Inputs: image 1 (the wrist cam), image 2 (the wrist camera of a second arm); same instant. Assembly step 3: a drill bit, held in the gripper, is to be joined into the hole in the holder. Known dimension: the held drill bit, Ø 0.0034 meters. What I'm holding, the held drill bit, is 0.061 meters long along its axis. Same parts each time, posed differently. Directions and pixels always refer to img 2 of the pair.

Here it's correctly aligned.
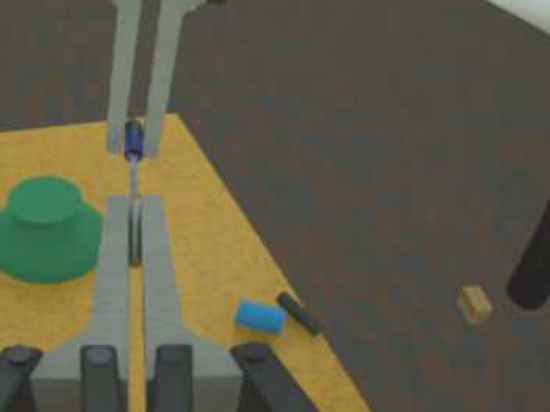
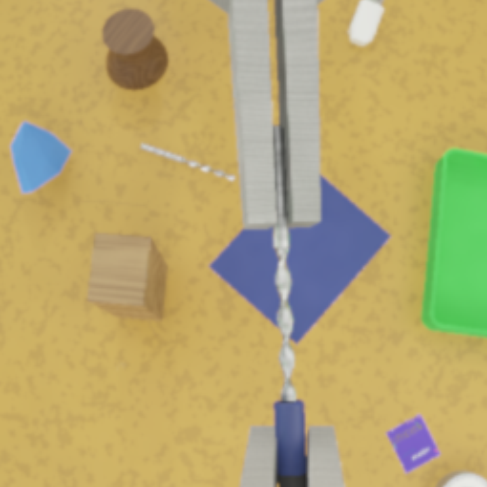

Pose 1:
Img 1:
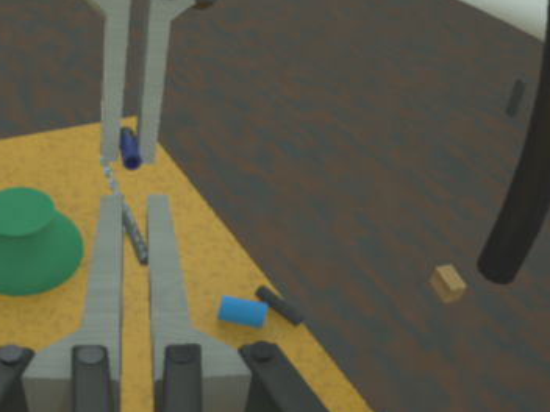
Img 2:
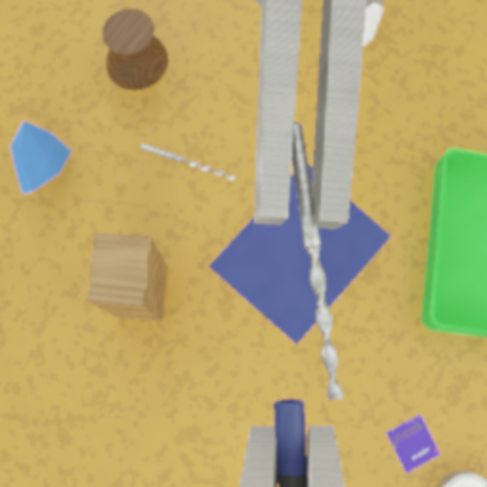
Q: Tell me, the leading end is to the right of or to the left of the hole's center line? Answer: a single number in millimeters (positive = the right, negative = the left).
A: 10.4
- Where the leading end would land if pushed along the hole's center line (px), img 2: (335, 400)

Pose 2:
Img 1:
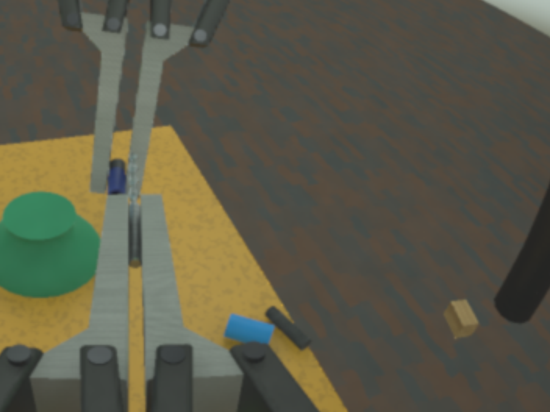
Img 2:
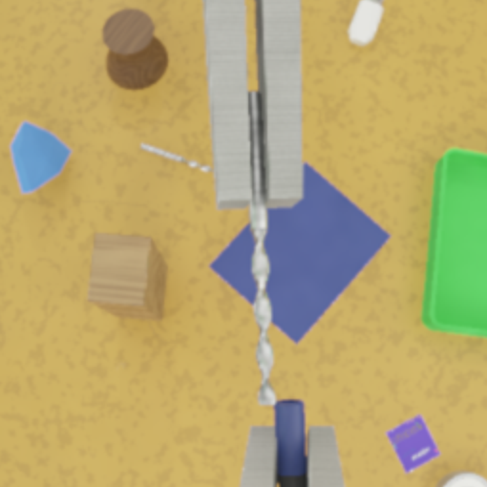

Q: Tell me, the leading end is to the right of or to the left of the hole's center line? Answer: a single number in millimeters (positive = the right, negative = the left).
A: -4.5
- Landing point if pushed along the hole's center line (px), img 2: (267, 418)

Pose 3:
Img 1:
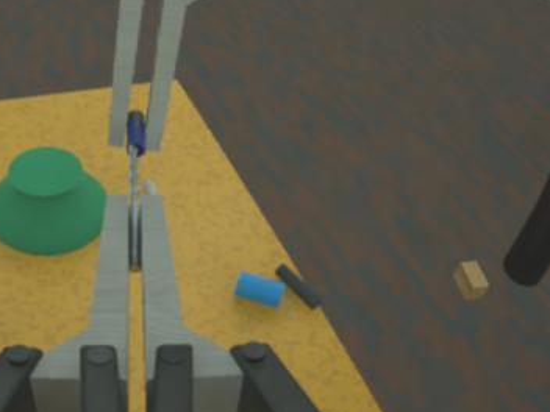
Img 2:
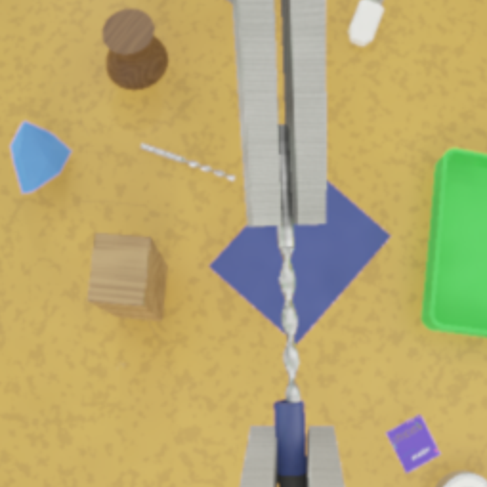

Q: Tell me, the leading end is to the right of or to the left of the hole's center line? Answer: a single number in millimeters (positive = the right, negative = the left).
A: 0.9
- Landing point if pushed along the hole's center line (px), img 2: (293, 401)

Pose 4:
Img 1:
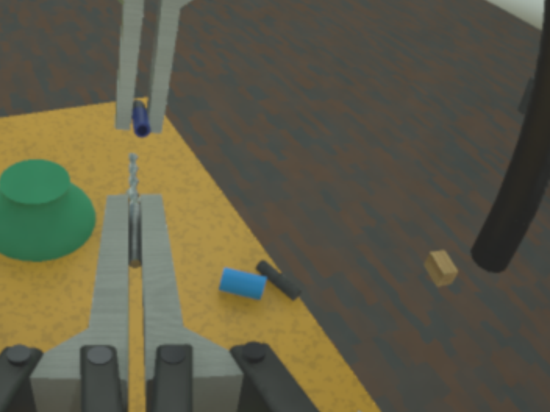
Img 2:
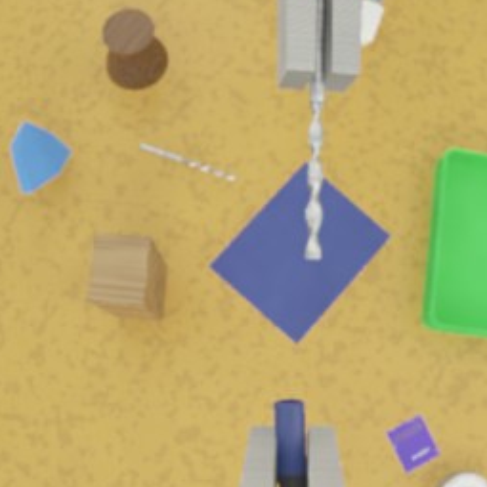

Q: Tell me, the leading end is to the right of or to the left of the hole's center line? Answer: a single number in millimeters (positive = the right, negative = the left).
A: 6.6
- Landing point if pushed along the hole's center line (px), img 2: (319, 403)
